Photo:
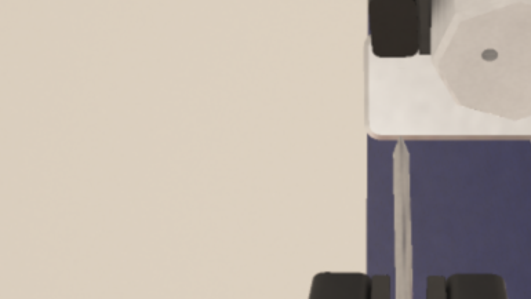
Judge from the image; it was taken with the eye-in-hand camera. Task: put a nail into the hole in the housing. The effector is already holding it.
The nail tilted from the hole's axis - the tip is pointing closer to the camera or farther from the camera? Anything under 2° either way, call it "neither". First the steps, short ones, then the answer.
If it were straight, the nail would be seen about 45° from end-on
It's seen about 48° from end-on
Its back end leans 48 - 45 = 3° farther from the camera, so its tip points closer to the camera
Answer: Closer

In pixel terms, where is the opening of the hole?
x=489, y=55

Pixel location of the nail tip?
x=400, y=136

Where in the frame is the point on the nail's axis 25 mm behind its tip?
x=404, y=289

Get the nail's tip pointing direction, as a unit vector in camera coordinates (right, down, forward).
[-0.03, -0.78, 0.62]

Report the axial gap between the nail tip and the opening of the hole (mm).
15.6 mm

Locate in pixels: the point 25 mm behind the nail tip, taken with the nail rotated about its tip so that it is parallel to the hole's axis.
x=397, y=283

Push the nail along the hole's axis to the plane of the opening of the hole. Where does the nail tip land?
x=402, y=59
